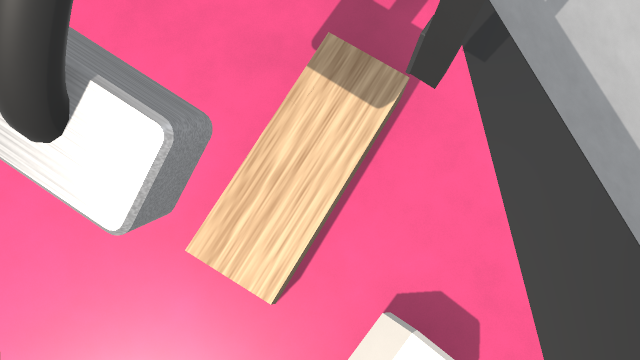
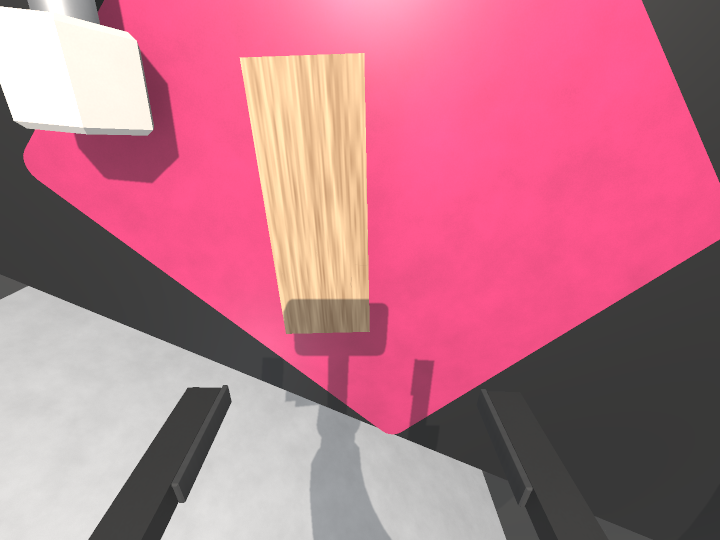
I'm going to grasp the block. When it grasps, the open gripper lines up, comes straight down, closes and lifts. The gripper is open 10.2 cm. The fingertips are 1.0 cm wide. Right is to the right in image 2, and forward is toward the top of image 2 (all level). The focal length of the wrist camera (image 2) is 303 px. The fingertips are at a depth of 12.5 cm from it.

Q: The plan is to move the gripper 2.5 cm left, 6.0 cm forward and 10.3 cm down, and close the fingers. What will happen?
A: It's held firmly, and lifts cleanly.

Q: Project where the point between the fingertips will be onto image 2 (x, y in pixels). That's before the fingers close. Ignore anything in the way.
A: (316, 195)
